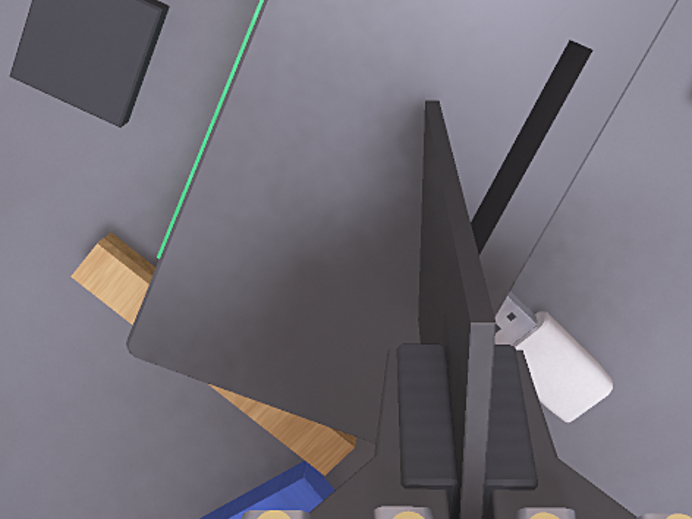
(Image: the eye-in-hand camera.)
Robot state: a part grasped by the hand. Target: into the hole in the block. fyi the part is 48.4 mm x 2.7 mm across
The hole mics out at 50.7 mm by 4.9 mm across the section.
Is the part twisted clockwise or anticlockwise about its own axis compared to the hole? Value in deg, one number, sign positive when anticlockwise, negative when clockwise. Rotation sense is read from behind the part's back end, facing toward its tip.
+23

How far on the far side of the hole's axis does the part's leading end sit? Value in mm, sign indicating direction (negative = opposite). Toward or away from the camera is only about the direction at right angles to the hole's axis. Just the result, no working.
+6.3

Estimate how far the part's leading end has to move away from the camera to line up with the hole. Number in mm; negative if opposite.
-6.3

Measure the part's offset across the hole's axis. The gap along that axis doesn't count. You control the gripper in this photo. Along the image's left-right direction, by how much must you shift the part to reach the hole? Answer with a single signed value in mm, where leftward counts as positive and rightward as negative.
-19.8 mm

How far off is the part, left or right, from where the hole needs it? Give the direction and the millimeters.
19.8 mm left
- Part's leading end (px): (428,215)
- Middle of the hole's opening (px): (518,160)
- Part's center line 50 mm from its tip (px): (452,374)
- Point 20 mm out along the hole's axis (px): (538,206)
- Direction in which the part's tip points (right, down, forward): [0.01, -0.34, 0.94]
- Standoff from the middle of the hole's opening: 0.2 mm
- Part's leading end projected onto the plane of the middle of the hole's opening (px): (428,215)
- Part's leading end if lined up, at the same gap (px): (518,161)
